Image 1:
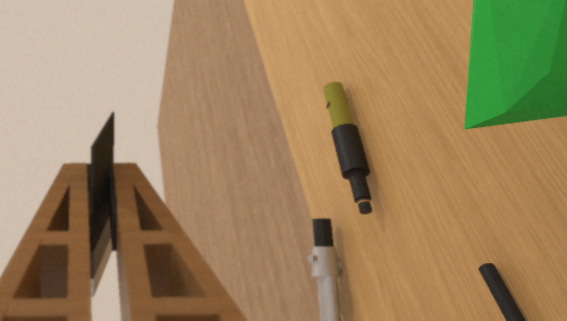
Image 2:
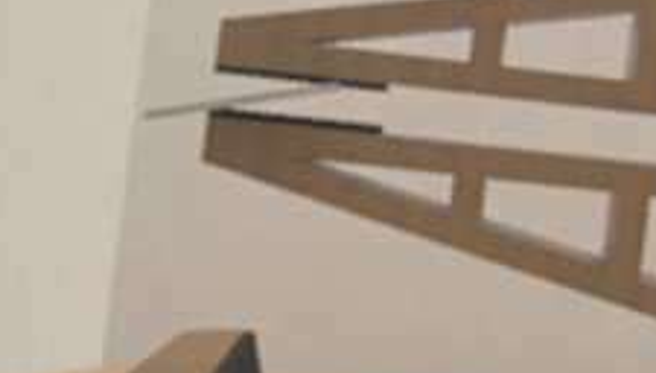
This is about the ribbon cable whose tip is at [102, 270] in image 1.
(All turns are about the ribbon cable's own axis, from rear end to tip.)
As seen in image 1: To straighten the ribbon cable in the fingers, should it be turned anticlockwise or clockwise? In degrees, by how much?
Anticlockwise, 16 degrees
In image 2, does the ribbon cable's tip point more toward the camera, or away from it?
Toward
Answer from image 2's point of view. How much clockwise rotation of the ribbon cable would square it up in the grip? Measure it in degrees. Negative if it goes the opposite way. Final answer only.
16
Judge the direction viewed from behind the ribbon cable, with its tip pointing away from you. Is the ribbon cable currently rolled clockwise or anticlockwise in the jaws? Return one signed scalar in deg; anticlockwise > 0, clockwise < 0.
-16
